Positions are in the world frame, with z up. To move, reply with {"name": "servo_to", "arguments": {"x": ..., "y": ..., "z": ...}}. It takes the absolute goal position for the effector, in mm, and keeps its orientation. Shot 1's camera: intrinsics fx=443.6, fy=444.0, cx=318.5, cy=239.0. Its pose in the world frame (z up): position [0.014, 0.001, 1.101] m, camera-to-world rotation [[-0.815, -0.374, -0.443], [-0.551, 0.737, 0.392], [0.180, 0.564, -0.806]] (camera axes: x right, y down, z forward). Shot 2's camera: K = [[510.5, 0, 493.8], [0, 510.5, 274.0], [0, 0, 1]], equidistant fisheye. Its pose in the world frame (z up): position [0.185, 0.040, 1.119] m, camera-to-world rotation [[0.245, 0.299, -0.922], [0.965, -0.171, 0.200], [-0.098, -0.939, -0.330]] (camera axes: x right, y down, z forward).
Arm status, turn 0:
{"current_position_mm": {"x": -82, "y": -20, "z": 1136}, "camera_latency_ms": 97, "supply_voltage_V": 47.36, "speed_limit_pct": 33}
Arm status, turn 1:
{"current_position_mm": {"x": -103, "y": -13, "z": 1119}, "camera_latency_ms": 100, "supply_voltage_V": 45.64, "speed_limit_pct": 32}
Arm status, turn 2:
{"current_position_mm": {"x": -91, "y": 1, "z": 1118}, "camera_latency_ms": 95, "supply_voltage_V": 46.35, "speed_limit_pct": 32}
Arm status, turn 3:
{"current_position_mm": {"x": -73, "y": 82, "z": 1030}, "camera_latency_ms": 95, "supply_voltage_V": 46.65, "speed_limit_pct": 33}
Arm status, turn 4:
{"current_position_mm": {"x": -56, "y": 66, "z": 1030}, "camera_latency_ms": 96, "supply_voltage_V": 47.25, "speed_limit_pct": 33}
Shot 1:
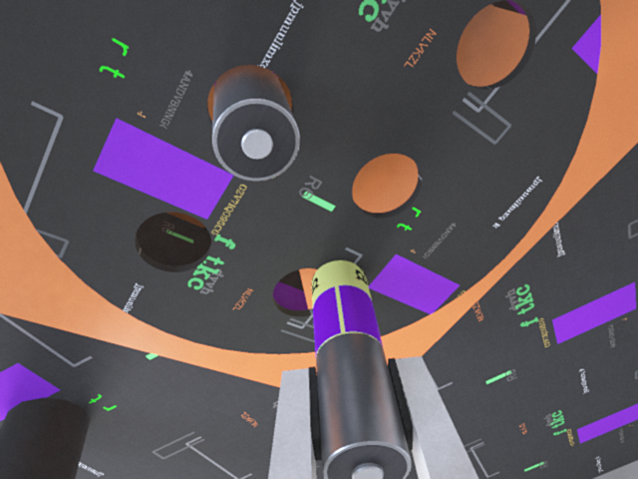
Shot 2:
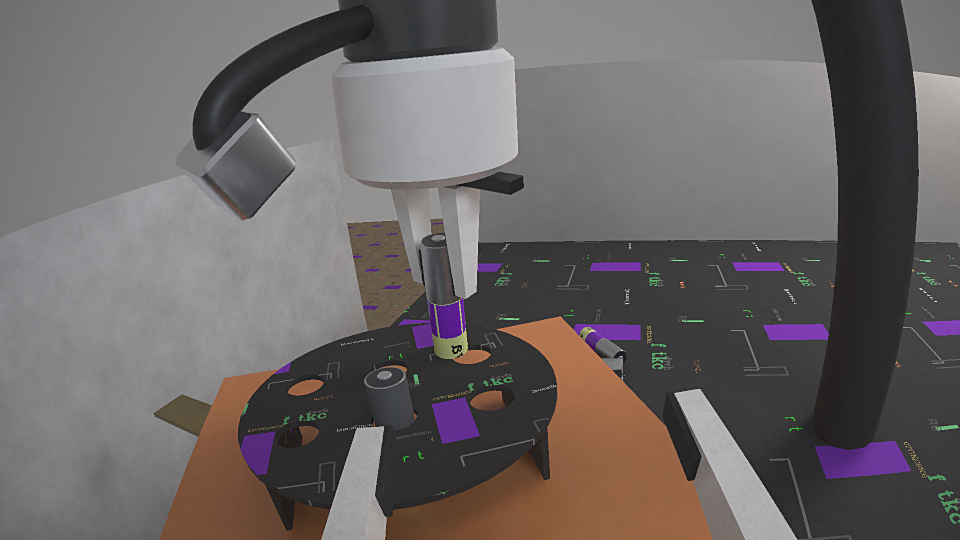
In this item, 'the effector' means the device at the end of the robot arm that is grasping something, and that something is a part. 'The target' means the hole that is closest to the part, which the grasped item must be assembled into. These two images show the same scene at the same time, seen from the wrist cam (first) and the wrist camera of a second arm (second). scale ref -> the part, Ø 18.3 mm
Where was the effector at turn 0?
{"x": -82, "y": -20, "z": 1136}
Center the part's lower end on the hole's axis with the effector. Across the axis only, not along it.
{"name": "servo_to", "arguments": {"x": -49, "y": 76, "z": 1030}}
